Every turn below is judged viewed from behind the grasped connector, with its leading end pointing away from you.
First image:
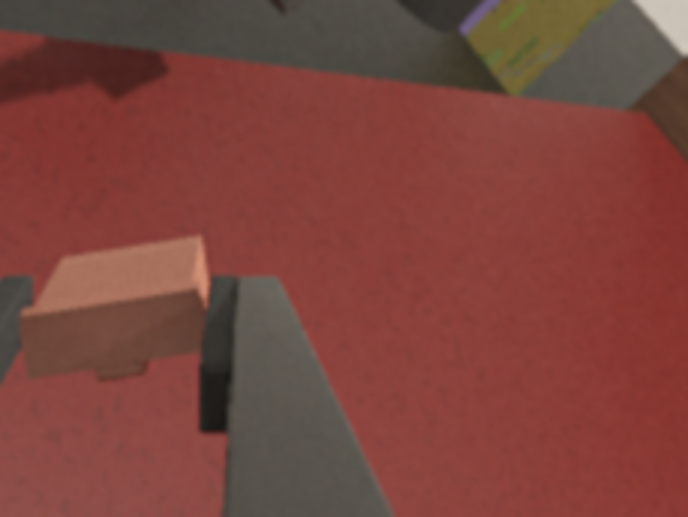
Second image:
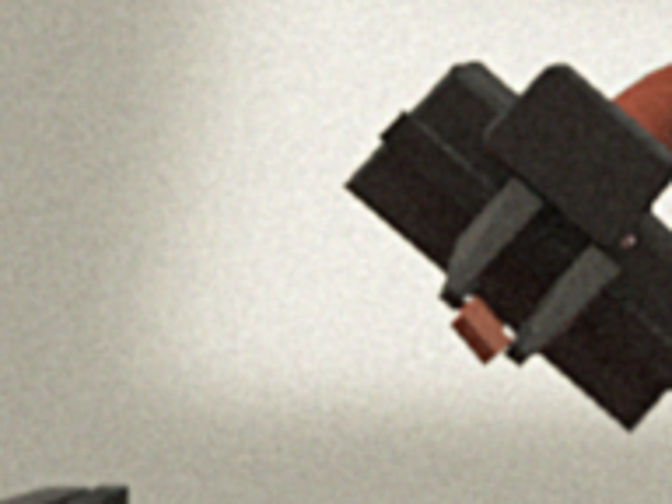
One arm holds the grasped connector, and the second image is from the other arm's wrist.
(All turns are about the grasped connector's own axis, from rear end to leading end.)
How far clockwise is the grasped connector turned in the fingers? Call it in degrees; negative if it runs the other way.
-9.1
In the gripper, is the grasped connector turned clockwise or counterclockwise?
Counterclockwise
